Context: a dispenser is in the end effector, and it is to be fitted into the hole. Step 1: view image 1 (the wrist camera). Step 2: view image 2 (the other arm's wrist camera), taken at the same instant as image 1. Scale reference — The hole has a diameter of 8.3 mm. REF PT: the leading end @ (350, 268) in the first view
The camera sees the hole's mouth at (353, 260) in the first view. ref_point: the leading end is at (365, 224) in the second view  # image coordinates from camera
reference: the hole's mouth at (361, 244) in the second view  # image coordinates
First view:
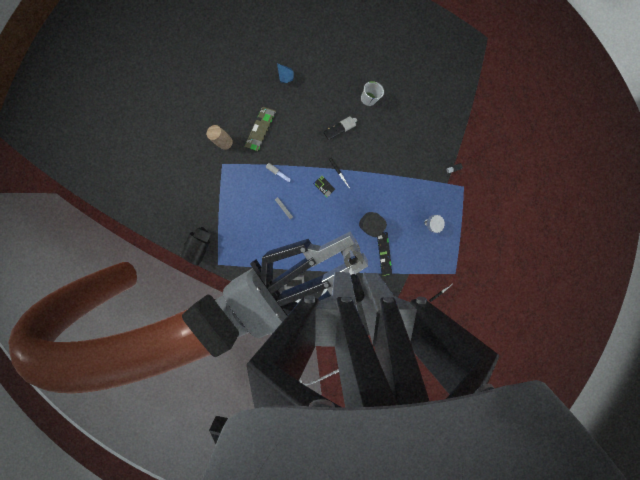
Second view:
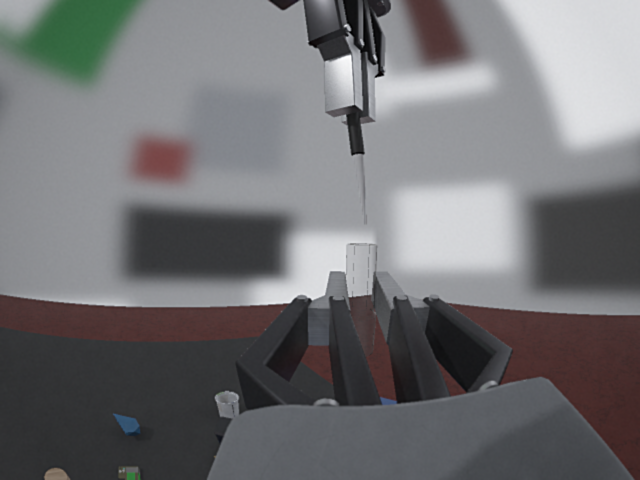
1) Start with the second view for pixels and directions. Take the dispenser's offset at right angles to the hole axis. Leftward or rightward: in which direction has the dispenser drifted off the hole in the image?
Rightward
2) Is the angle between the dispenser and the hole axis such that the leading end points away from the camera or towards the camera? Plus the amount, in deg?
1° towards
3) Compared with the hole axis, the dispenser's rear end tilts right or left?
Left
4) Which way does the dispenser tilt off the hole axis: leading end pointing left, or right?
Right
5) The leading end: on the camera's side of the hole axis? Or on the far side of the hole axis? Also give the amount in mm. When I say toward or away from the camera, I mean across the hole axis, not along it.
4.7 mm to the camera's side
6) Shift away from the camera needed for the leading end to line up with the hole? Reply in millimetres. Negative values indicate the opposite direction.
+4.7
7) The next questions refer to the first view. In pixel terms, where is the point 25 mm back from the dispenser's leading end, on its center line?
(352, 275)
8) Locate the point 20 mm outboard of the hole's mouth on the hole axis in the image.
(356, 267)
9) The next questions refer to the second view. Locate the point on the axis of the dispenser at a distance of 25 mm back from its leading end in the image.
(360, 177)
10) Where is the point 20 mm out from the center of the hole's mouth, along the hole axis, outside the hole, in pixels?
(362, 207)
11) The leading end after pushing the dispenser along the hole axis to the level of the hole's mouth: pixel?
(364, 245)
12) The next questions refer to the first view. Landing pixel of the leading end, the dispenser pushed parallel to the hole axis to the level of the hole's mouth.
(349, 264)
